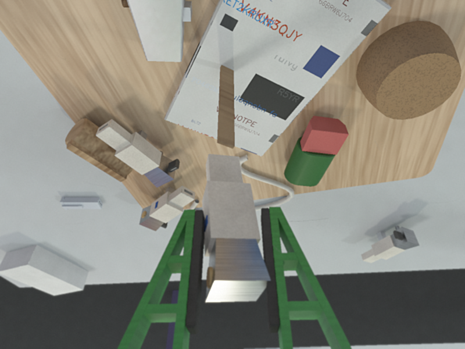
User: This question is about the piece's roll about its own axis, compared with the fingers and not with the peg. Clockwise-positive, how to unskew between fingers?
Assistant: -16°
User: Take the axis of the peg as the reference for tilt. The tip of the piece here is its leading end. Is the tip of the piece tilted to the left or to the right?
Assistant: The tip is tilted to the left.
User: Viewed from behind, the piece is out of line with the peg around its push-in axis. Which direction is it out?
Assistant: Counterclockwise
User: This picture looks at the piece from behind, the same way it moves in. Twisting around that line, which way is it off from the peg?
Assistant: Counterclockwise.
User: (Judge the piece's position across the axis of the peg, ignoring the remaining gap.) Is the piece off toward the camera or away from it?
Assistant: away
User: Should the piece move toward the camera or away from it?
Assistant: toward
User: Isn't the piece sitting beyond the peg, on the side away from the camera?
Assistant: Yes
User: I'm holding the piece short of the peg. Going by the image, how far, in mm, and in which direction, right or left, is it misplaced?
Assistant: 1.3 mm, left
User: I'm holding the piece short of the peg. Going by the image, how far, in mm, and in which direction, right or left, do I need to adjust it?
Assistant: 1.3 mm, right
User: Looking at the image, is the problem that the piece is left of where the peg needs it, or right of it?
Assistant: It's left of it.
